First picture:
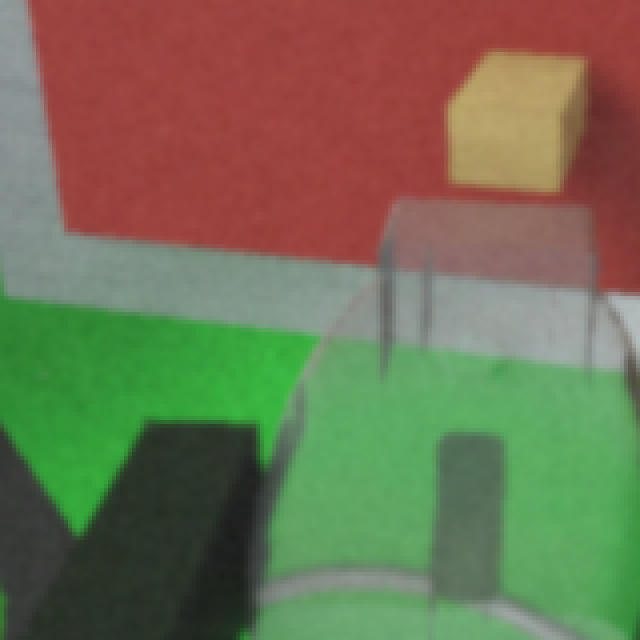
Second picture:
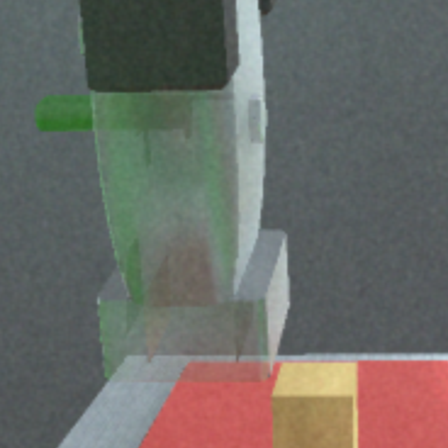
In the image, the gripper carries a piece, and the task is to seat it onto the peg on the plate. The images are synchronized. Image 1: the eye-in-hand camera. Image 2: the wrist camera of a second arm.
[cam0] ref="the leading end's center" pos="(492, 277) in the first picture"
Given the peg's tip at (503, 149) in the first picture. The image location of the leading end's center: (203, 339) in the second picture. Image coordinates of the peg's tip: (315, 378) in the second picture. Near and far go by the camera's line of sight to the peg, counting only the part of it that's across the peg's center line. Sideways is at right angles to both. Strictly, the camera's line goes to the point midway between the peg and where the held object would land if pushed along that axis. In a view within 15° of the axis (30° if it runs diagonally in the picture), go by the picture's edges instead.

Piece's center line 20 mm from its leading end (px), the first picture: (477, 393)
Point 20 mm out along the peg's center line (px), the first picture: (453, 237)
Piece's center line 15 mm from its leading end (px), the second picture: (194, 214)
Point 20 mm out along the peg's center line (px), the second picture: (311, 203)
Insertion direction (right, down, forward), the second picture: [0.02, 0.99, 0.12]
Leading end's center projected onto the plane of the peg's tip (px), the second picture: (204, 378)
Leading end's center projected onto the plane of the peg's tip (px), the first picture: (502, 256)

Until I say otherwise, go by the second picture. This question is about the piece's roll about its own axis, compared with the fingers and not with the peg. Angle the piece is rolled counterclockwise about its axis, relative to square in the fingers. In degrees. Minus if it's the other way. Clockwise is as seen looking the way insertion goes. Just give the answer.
-1

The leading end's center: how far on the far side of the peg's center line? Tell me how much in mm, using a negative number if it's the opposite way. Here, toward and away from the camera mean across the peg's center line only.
2

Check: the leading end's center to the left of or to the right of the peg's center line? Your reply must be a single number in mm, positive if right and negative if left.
-13

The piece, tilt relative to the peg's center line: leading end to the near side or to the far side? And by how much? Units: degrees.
9° to the far side

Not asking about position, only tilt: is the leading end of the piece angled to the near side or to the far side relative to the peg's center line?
Far side

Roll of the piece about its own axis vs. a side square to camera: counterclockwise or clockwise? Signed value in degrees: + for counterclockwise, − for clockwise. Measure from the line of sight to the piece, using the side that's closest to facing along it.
-12

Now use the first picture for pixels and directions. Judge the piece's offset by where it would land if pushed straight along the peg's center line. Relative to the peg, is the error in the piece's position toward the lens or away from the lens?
Away from the lens
